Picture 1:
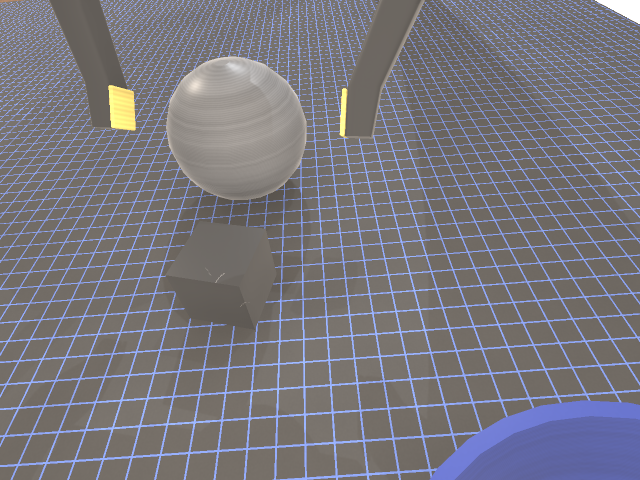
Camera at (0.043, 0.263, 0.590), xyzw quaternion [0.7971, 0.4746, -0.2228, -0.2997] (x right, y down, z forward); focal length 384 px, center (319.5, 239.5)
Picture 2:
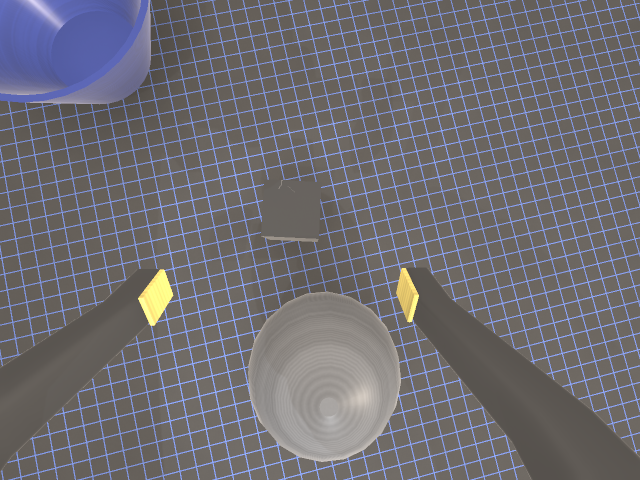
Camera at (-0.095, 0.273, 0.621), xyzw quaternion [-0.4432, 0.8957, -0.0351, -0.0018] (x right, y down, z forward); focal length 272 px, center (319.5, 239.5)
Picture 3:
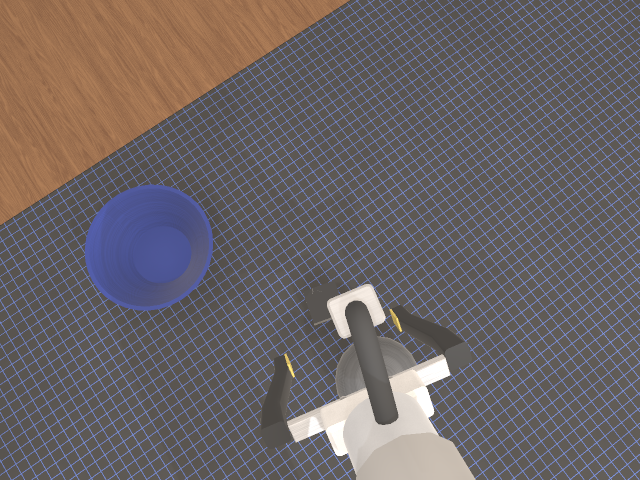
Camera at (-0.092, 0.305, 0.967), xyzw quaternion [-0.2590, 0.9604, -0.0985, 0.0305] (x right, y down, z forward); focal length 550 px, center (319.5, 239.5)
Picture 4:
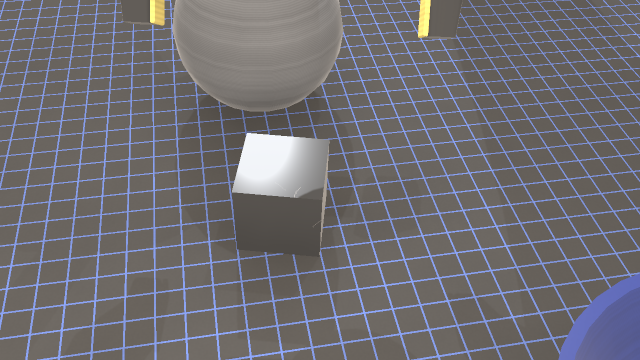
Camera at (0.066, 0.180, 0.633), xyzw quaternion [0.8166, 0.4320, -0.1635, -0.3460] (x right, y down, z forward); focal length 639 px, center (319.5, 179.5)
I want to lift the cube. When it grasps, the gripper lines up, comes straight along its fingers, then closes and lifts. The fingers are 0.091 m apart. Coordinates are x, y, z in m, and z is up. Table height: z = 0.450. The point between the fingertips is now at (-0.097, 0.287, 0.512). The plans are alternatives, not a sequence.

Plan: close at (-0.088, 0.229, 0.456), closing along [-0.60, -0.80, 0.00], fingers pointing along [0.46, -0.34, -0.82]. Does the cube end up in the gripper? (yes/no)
no

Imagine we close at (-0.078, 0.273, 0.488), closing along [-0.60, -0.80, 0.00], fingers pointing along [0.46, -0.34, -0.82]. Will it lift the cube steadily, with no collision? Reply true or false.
false

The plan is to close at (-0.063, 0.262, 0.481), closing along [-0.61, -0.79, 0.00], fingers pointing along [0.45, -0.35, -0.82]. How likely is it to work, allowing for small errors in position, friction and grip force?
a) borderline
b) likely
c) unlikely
a
